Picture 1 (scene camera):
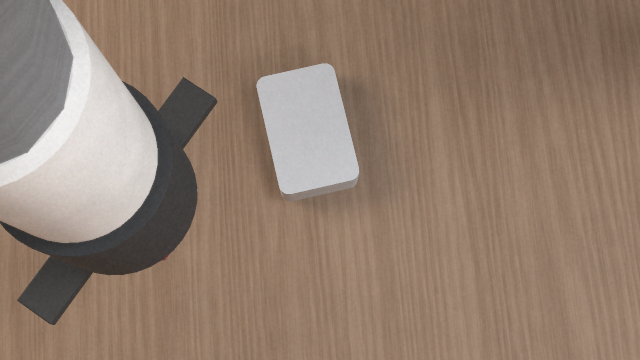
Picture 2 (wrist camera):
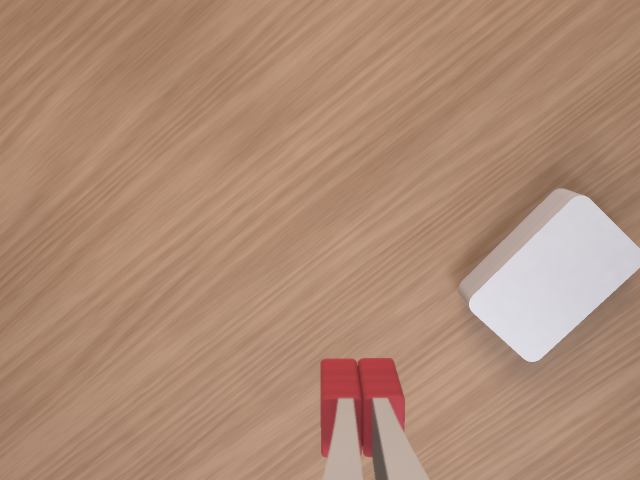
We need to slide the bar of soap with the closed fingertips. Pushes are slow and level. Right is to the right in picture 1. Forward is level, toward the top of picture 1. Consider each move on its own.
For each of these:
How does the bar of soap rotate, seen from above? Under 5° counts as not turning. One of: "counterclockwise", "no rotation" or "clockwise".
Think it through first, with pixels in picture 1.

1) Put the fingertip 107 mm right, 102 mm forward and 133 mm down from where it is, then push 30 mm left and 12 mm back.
Center of mass: (307, 132)
Path: (370, 109) to (324, 127)
The line of the push goes through the center of mass.
That leaves almost no lever to turn it.
Answer: no rotation

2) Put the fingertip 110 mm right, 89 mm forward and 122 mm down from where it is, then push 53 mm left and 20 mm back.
Center of mass: (307, 132)
Path: (376, 124) to (292, 155)
Looking along the push, its line passes 13 mm left of the center of mass.
Pushing on the left turns it clockwise.
Answer: clockwise

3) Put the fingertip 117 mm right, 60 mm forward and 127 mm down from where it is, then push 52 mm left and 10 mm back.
Center of mass: (307, 132)
Path: (388, 170) to (306, 185)
Looking along the push, its line passes 35 mm left of the center of mass.
Pushing on the left turns it clockwise.
Answer: clockwise

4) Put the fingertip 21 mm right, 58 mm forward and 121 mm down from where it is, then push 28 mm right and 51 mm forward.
Center of mass: (307, 132)
Path: (237, 172) to (281, 95)
Looking along the push, its line passes 26 mm left of the center of mass.
Pushing on the left turns it clockwise.
Answer: clockwise

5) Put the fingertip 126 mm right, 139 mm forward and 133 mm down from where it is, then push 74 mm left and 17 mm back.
Center of mass: (307, 132)
Path: (398, 56) to (287, 81)
Looking along the push, its line passes 39 mm right of the center of mass.
Pushing on the right turns it counterclockwise.
Answer: counterclockwise
